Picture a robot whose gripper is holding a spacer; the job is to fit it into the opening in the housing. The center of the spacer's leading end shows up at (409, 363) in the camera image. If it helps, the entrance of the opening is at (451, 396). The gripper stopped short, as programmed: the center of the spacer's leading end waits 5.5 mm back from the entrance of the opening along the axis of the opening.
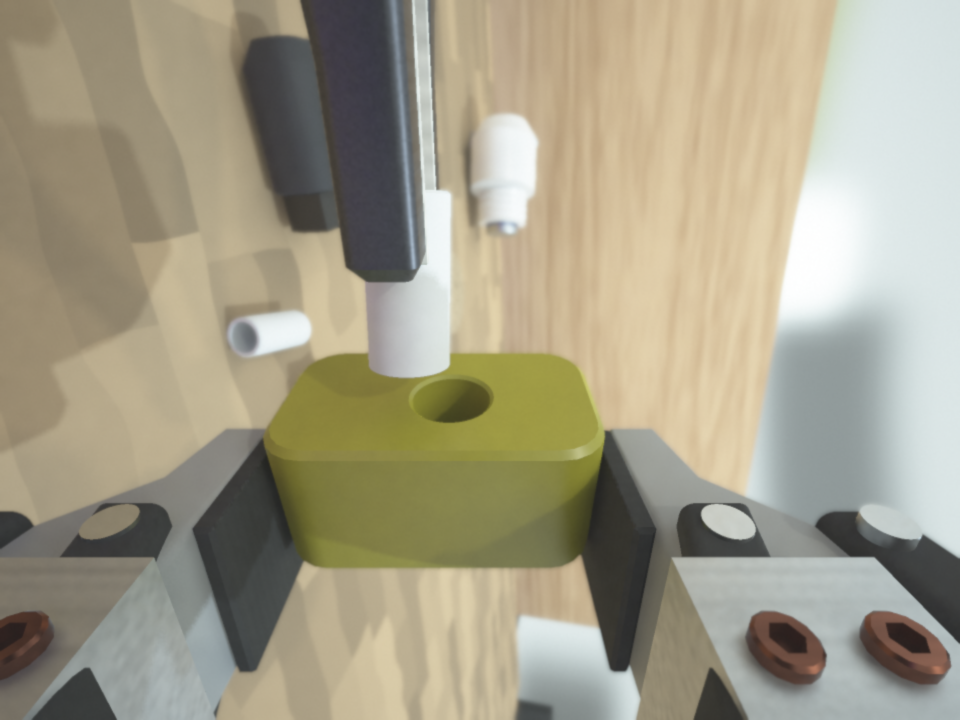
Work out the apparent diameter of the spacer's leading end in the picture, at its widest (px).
80

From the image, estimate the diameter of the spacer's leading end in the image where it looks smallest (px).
26

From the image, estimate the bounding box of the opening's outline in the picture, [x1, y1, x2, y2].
[412, 376, 490, 420]

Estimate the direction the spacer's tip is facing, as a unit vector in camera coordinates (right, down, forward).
[-0.03, 0.95, 0.32]

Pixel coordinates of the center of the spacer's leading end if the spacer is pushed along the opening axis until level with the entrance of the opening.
(412, 398)

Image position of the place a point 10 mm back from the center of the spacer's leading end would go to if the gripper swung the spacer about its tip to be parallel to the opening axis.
(403, 290)

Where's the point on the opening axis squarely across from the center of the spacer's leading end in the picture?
(450, 361)

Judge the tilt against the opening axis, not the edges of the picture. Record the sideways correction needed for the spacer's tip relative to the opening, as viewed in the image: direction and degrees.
Right, 3°

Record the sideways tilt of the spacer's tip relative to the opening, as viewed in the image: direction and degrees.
Left, 3°

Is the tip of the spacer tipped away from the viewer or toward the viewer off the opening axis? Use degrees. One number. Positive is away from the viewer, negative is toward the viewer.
-11

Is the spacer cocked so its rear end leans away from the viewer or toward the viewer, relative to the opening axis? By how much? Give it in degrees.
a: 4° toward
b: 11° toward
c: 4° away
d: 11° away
d
